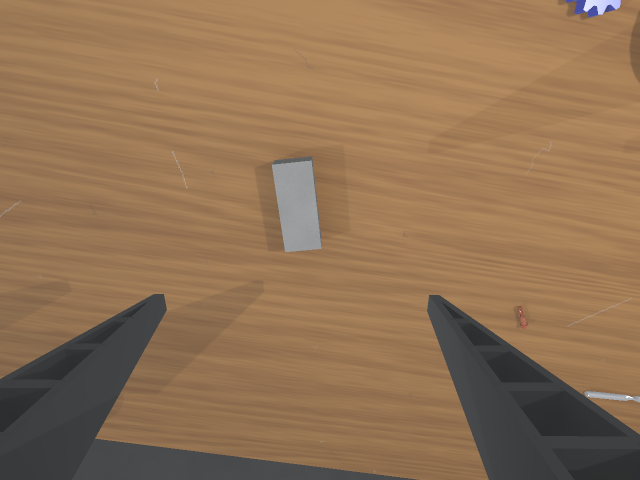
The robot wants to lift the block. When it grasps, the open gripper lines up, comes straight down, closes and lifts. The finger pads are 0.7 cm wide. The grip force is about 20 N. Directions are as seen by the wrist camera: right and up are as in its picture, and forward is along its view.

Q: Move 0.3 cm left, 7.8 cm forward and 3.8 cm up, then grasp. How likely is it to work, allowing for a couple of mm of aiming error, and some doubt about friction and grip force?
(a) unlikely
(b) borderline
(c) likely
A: c
